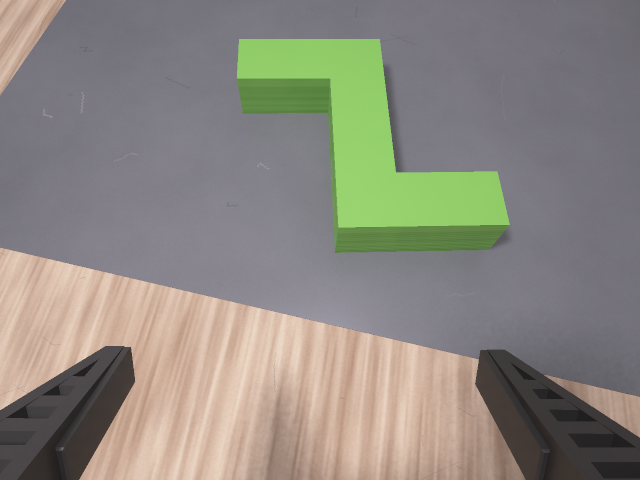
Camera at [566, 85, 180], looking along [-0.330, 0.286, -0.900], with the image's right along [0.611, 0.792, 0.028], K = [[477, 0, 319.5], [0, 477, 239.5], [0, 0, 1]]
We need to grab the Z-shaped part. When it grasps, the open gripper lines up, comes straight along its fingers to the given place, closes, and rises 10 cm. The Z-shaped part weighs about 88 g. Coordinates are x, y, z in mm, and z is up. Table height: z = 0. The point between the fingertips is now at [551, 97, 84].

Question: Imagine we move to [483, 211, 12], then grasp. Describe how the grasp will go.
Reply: A finger hits the Z-shaped part on the way in.

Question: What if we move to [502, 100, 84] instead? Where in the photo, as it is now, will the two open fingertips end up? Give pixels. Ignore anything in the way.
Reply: [45, 185] and [337, 190]

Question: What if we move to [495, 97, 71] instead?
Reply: [47, 201] and [308, 206]
